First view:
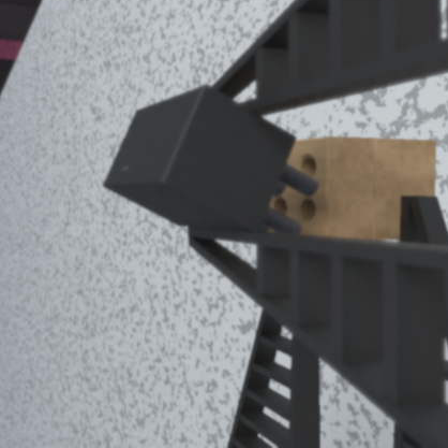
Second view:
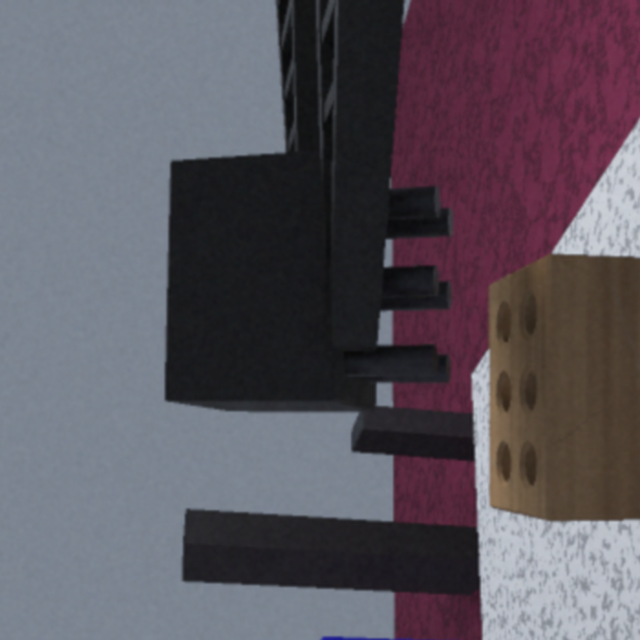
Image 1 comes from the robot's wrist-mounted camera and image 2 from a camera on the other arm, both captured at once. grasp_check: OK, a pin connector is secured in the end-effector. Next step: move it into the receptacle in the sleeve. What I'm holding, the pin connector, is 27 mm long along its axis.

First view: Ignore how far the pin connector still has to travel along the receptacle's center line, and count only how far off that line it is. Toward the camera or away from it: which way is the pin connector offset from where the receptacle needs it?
Toward

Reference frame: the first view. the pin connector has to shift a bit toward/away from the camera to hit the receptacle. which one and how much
away, 10.5 mm

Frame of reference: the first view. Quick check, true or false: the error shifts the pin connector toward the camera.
True

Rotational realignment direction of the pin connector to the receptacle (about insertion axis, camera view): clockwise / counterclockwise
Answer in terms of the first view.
clockwise

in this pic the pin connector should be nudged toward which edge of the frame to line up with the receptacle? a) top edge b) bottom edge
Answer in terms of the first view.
a

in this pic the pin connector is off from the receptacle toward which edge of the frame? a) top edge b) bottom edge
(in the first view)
b

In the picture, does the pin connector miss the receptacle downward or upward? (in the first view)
It misses downward in the picture.

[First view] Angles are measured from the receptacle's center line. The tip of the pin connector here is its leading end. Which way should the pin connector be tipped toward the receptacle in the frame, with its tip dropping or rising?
rising

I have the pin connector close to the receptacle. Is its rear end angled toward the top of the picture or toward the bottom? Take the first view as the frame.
Top

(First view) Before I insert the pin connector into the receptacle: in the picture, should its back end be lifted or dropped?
Dropped
